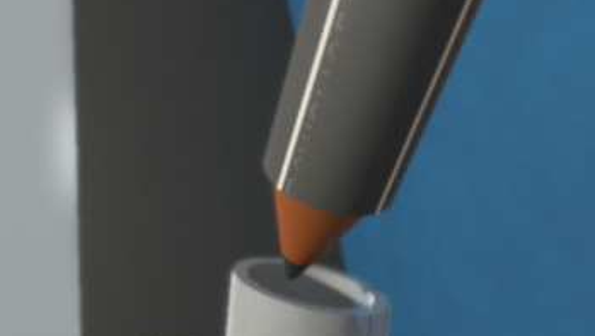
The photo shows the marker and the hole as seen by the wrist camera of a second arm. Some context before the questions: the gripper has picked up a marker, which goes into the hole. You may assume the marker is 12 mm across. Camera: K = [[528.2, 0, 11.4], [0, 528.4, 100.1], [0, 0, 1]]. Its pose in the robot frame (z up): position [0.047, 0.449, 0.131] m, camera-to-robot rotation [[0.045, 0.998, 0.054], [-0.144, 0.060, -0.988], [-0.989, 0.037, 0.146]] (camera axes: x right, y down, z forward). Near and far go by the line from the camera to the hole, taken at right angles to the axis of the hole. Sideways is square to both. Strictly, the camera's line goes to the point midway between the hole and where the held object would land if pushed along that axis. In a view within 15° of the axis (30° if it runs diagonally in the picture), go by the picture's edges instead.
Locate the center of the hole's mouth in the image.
(306, 283)
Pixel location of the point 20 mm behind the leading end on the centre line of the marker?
(340, 134)
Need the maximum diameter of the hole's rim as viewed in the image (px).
129
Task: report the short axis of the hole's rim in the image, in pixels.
36
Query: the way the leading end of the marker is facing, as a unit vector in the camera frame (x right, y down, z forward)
[0.02, 0.86, 0.51]
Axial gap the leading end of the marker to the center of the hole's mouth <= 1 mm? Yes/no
Yes
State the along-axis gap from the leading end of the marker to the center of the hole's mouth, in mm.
1
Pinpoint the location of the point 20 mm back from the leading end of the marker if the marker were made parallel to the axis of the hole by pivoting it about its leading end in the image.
(307, 106)
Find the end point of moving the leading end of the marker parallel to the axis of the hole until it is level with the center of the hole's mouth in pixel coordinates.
(290, 283)
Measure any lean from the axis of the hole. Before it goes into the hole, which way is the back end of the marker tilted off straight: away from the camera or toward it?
The back end is tilted 25° toward the camera.
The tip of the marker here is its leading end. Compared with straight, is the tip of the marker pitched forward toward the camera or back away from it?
The tip is pitched back away from the camera.
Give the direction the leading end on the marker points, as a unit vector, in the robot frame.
[0.89, -0.45, 0.08]
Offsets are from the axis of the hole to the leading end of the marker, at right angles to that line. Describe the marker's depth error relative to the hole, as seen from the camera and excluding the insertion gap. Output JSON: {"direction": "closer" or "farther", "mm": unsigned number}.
{"direction": "closer", "mm": 1}
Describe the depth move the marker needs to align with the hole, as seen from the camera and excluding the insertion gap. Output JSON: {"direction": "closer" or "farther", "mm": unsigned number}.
{"direction": "farther", "mm": 1}
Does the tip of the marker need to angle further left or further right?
Further right
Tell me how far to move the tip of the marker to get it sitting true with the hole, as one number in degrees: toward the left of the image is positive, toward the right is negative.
-9°
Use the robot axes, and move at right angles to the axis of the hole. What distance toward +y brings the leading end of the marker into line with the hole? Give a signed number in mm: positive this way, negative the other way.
-1
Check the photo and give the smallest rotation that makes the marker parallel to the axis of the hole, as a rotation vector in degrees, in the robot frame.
[-3, -1, 27]
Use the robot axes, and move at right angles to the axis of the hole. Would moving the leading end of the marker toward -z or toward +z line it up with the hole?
-z
